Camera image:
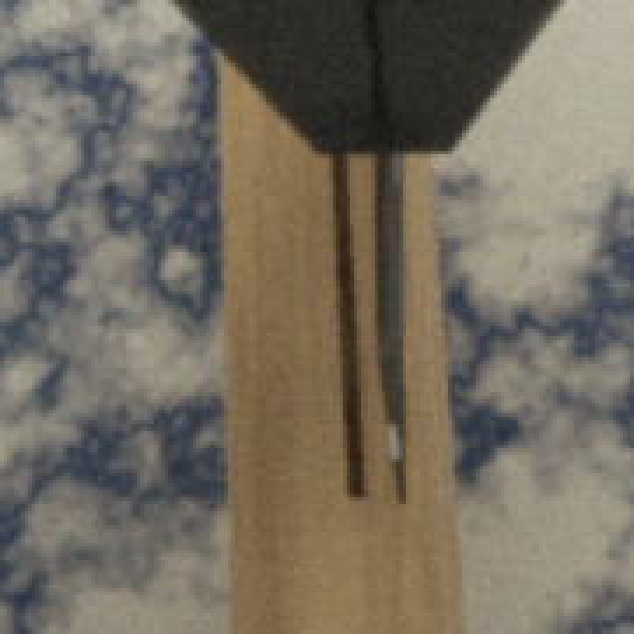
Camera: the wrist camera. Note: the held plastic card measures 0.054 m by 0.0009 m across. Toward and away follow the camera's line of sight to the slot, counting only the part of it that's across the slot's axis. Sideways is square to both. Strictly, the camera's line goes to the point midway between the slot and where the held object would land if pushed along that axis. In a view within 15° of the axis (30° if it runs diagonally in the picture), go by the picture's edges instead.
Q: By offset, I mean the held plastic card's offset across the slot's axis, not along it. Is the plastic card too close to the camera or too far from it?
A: Too close
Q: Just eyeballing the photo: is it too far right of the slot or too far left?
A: It's too far right.
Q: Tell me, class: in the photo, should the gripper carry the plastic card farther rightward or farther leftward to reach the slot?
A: It should carry it farther leftward.
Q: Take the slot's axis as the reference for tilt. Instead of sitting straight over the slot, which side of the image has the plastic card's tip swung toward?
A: Left
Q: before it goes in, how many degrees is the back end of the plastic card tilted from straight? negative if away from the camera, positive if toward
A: +5°
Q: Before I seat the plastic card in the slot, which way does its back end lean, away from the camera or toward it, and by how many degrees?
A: Toward the camera, by 5 degrees.
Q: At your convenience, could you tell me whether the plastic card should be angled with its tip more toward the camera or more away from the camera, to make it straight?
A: Toward
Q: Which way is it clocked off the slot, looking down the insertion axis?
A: Clockwise
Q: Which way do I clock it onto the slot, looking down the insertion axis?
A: Counterclockwise
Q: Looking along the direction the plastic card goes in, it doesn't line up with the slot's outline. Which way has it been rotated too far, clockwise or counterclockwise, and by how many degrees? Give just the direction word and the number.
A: clockwise 3
